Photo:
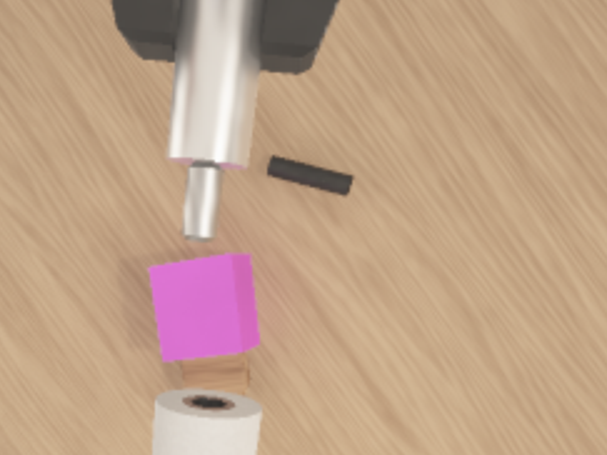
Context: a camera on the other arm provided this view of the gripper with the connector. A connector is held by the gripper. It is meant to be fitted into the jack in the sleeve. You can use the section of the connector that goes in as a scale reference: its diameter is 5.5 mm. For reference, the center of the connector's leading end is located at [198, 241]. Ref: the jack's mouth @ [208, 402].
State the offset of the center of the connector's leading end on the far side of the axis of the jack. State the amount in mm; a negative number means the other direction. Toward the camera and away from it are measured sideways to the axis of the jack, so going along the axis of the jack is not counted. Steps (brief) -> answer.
Tip at [198, 241], jack at [208, 402]
Gap along the axis ≈ 25.1 mm
Pushed straight in, it lands at [185, 399]
Its miss has a component of 1.3 px further from the camera
Scale that way ≈ 1.58 px/mm
Offset = 1.3 / 1.58 = 0.8 mm
=> 0.8

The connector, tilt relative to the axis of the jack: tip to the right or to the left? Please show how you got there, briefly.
Tip at [198, 241]
30 mm back along its center line: [222, 14]
If it were straight, that would be at [217, 11]
The difference has a component of 5.9 px to the right
At about 7.22 px/mm, that's 5.9 / 7.22 = 0.8 mm
Its rear end leans asin(0.8 / 30) = 2° that way, so its tip points to the left
=> Left

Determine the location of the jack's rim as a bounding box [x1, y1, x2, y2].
[190, 398, 226, 408]

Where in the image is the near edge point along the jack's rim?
[208, 407]

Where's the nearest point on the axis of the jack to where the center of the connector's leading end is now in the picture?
[223, 244]

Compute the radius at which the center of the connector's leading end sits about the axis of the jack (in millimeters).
4.0
